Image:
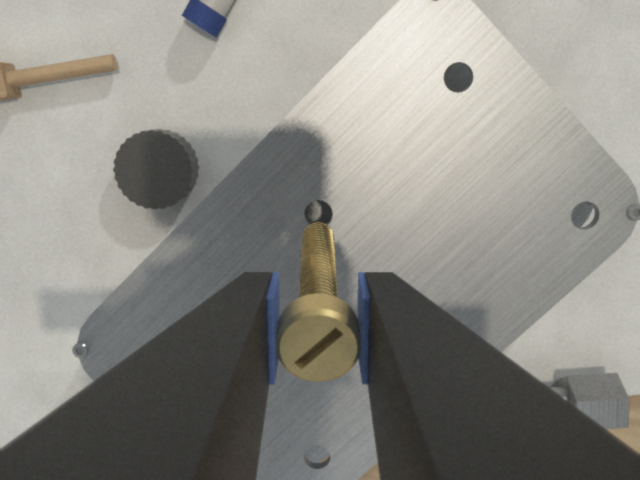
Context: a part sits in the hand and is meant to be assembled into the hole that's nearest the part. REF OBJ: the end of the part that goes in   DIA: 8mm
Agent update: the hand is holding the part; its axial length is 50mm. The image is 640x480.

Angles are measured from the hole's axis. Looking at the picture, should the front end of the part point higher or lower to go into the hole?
lower
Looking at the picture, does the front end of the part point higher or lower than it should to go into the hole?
higher
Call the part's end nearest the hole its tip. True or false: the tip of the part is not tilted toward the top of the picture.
False
